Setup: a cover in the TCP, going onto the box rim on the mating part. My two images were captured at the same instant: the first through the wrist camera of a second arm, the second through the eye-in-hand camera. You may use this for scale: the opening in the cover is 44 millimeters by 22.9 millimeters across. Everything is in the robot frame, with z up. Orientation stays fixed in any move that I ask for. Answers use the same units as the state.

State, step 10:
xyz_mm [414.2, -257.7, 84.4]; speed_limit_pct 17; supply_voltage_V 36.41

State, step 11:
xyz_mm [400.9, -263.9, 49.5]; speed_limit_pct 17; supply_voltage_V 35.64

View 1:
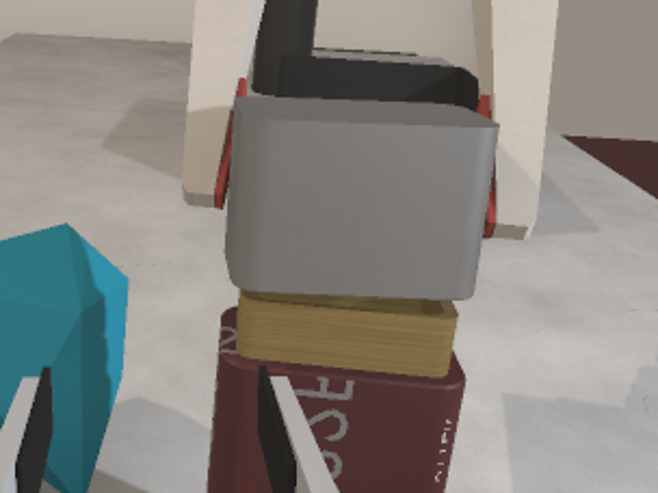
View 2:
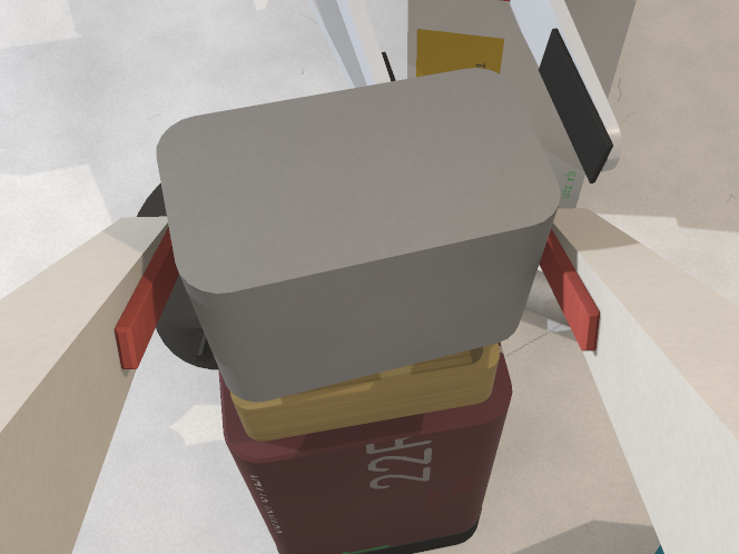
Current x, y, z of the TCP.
[400.9, -263.9, 49.5]
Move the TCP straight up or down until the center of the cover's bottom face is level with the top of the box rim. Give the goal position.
[400.9, -263.9, 45.0]
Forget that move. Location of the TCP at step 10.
[414.2, -257.7, 84.4]
